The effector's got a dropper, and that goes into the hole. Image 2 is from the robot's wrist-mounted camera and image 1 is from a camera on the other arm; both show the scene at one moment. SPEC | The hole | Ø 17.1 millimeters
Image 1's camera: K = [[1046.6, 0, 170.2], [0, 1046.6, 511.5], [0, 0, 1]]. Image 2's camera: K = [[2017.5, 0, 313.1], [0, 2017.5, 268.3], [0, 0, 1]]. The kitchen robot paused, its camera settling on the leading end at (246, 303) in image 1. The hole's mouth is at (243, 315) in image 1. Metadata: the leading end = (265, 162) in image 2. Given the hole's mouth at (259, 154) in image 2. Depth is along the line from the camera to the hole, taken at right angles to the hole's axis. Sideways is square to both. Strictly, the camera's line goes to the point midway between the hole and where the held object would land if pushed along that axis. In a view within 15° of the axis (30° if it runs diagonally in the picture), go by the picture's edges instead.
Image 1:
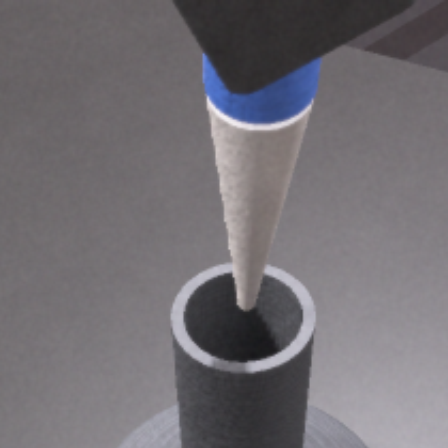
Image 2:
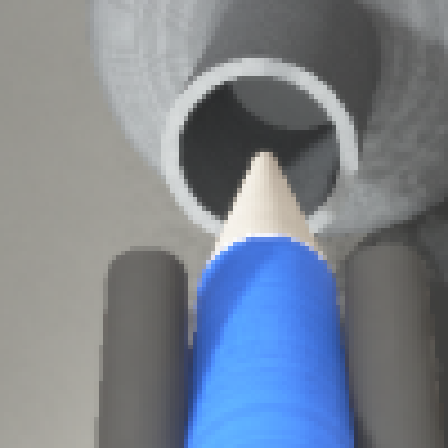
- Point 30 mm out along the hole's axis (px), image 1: (244, 145)
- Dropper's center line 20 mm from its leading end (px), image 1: (252, 206)
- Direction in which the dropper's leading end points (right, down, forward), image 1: [0.03, 0.41, 0.91]
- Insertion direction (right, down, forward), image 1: [0.05, 0.51, 0.86]
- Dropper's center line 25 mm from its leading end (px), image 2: (266, 243)
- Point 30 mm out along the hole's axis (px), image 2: (221, 251)
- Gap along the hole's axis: 3.5 mm
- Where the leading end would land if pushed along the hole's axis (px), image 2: (268, 152)
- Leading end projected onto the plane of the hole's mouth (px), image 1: (246, 320)
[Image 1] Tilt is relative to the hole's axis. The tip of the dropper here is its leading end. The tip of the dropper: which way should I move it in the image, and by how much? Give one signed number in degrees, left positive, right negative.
-2°
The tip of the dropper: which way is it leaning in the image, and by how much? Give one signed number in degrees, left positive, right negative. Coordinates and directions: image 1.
2°
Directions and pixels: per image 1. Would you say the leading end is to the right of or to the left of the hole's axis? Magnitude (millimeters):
0.5 mm right
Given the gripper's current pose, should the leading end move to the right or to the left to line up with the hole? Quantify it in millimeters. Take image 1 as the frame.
0.5 mm left
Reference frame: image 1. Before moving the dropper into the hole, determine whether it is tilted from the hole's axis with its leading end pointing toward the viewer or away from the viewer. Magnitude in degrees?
6 deg away
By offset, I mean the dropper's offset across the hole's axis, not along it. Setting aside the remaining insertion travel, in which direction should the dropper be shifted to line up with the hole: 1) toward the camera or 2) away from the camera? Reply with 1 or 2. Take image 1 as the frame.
2
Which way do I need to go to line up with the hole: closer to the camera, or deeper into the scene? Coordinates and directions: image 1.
Deeper into the scene.
